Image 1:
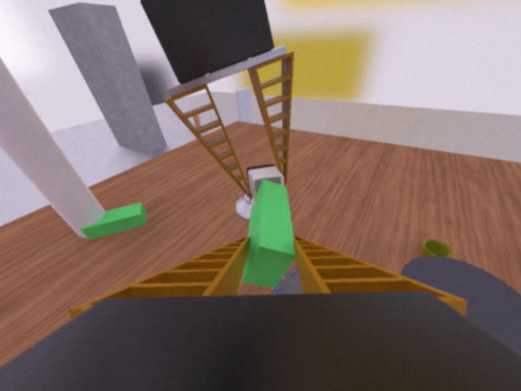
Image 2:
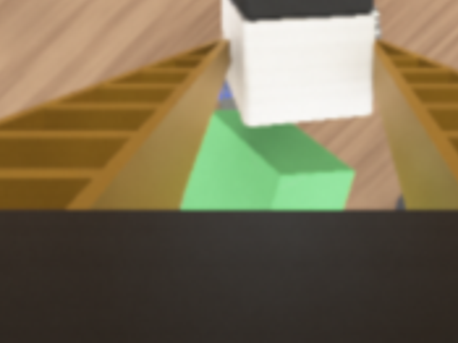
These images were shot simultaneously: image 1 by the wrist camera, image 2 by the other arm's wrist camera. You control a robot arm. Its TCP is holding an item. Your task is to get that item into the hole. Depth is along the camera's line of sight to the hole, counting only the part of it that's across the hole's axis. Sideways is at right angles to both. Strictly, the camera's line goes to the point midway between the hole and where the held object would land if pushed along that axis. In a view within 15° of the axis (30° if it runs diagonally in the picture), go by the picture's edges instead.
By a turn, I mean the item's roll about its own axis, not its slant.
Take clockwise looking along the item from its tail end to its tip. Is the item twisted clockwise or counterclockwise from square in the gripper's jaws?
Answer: clockwise
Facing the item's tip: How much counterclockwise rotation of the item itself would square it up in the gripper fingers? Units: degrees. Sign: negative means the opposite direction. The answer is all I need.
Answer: -22
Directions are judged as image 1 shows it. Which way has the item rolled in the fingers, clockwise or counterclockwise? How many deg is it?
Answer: clockwise, 22 degrees
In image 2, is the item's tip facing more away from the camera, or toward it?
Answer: toward
